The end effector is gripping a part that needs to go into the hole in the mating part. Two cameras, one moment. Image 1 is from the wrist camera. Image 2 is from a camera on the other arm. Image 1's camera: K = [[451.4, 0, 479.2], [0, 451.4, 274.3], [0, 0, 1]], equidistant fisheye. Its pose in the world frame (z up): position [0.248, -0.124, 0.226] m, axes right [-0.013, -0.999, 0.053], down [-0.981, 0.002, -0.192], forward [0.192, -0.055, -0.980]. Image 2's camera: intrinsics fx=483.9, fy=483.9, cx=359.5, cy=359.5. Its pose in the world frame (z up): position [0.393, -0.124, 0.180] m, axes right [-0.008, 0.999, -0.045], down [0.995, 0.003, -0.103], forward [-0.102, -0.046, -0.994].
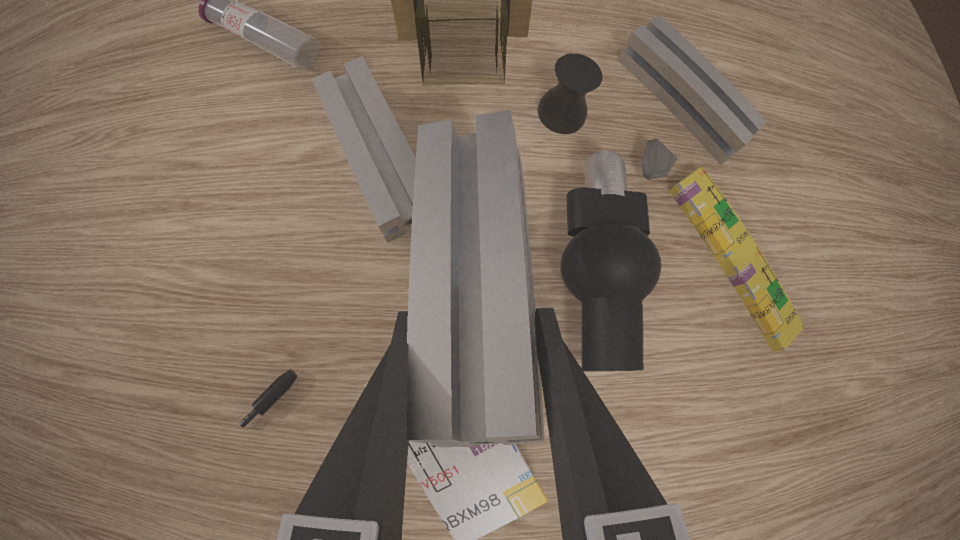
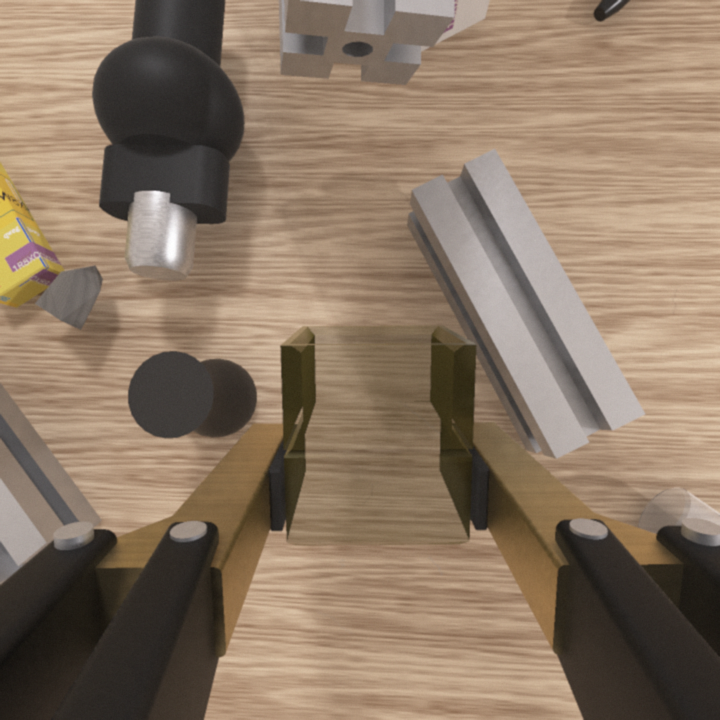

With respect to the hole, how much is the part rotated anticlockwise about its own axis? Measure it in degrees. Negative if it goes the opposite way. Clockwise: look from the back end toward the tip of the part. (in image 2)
11
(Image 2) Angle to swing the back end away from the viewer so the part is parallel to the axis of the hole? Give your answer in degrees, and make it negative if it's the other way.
-1
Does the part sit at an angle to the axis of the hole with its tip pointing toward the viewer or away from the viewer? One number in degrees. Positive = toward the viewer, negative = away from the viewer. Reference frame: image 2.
1
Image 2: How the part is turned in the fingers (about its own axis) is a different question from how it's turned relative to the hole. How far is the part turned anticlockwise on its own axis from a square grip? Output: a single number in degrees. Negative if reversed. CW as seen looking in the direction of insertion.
11
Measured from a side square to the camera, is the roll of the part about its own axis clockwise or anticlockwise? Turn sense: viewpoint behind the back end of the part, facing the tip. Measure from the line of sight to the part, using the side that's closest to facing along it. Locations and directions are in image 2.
anticlockwise
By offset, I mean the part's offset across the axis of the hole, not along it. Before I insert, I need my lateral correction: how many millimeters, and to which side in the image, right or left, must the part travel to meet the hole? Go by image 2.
3.7 mm, right
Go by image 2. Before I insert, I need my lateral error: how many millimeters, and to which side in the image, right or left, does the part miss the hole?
3.7 mm, left
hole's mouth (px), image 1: [462, 51]
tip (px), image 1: [473, 147]
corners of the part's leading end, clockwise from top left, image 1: [418, 125], [510, 109], [522, 167], [442, 179]
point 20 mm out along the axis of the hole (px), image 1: [462, 79]
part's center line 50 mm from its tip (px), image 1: [477, 281]
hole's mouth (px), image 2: [375, 333]
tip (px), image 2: [357, 49]
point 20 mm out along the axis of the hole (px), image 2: [375, 244]
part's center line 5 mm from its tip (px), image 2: [357, 23]
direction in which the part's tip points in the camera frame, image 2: [0.01, 0.99, 0.14]
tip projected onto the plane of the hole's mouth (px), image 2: [359, 334]
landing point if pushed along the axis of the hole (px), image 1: [471, 48]
